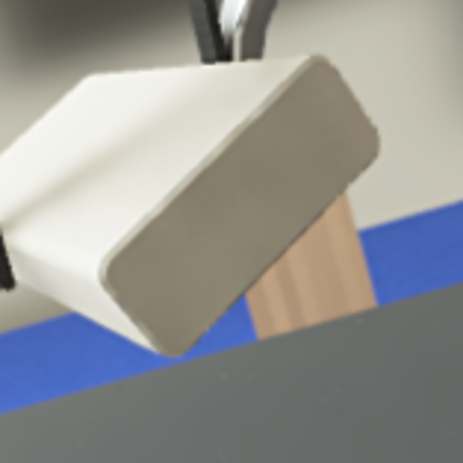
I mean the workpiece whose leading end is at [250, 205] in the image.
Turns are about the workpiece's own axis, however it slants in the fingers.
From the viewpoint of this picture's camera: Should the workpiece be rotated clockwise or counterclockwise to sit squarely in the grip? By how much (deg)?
Clockwise, 25 degrees
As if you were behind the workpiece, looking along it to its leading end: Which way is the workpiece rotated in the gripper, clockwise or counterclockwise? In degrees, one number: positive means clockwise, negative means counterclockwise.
25
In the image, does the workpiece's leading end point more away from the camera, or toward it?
Toward
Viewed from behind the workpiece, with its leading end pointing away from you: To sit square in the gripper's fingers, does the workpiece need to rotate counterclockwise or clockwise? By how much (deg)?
Counterclockwise, 25 degrees
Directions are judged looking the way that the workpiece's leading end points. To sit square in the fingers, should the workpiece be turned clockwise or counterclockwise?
Counterclockwise
